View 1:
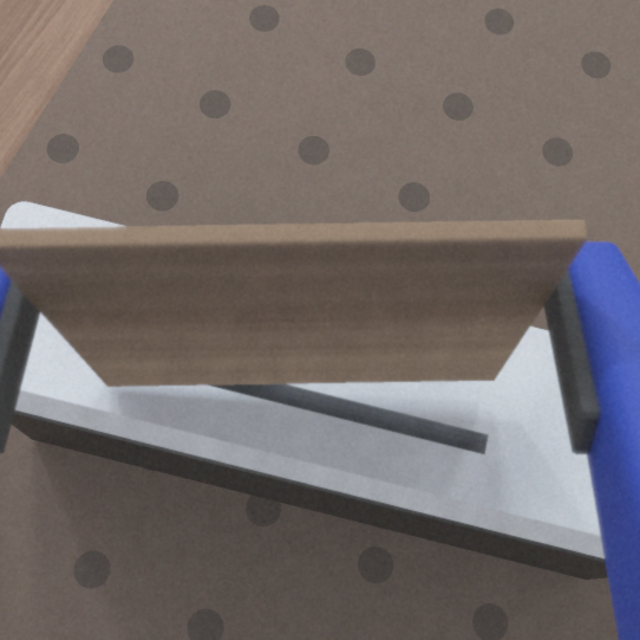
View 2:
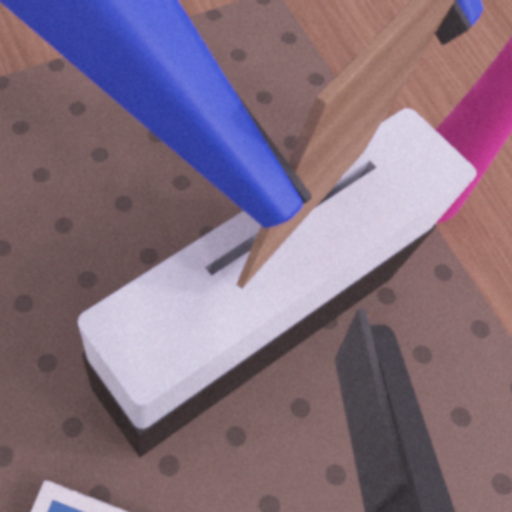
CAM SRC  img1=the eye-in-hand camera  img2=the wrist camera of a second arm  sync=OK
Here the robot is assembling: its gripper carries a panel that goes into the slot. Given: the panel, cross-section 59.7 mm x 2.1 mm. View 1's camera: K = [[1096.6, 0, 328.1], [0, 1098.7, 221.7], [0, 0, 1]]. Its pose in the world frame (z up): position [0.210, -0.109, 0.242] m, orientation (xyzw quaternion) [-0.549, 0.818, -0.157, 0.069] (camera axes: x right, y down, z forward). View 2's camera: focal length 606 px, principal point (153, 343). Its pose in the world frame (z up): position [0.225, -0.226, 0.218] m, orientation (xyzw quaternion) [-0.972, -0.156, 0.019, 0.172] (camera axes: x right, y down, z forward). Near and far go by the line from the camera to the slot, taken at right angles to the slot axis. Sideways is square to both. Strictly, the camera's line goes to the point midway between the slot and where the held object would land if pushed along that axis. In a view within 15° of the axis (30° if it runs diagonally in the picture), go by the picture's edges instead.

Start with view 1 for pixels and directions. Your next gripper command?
Tilt the panel's tail end 3° right, pivoting on its leading end. Turn it 14° clockwise, as seen from its tail end. Shift the panel 3 mm down in the image. Then push it straight in.

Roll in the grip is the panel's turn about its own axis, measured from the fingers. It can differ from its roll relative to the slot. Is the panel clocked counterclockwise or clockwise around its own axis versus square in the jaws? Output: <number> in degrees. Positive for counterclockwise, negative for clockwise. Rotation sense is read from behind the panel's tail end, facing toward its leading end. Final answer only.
1
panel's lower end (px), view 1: (301, 377)
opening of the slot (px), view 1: (297, 397)
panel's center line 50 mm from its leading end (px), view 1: (290, 280)
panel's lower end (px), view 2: (303, 215)
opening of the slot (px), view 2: (293, 215)
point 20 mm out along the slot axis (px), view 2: (312, 172)
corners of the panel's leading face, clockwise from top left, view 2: (357, 149), (363, 153), (243, 288), (236, 283)
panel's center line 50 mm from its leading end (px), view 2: (379, 71)
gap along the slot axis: 3 mm
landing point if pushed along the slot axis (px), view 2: (300, 221)
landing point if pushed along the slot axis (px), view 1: (300, 381)

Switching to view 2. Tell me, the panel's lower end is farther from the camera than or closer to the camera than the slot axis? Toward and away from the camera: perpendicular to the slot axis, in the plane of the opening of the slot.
closer

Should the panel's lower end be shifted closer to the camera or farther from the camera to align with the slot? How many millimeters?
farther, 1 mm

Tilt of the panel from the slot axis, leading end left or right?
left

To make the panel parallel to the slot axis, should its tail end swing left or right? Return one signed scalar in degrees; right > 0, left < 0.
-2
